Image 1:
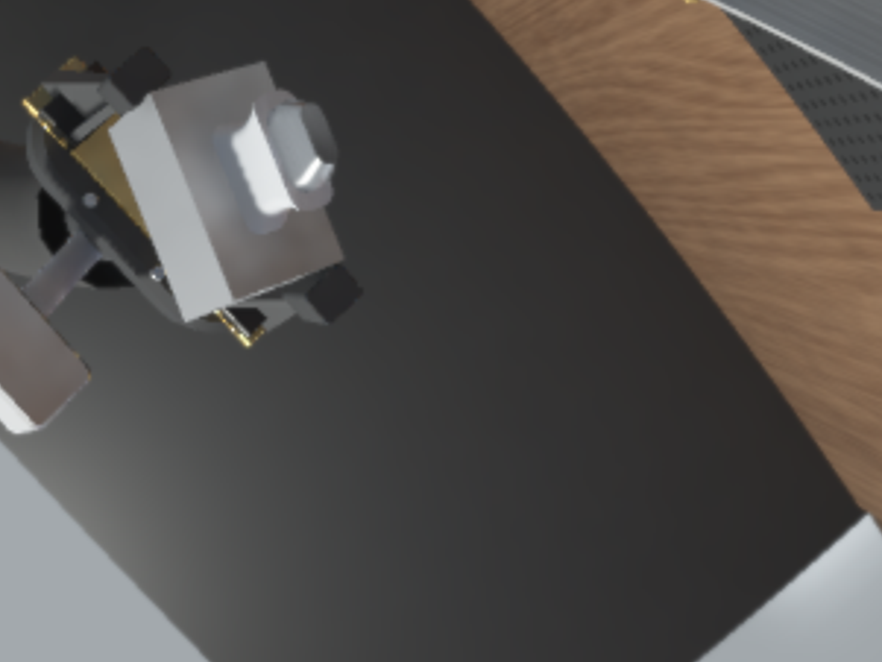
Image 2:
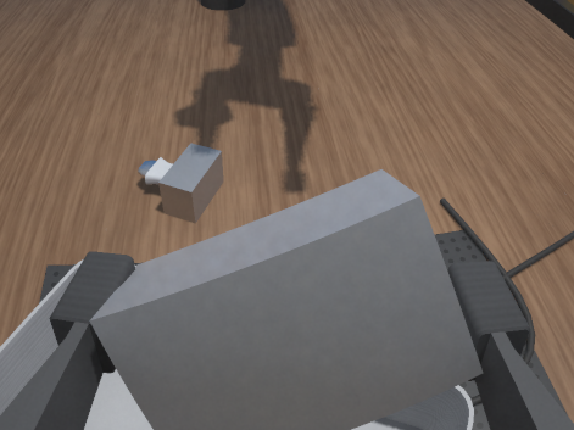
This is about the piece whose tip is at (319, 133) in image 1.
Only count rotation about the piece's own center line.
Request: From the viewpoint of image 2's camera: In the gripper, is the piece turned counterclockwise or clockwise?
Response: Counterclockwise

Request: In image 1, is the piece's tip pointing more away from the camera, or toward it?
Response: Toward

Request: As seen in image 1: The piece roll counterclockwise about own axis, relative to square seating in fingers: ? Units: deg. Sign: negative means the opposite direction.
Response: -24

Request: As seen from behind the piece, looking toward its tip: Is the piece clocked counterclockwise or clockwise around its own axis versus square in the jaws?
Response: Counterclockwise

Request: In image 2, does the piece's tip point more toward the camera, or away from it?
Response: Away
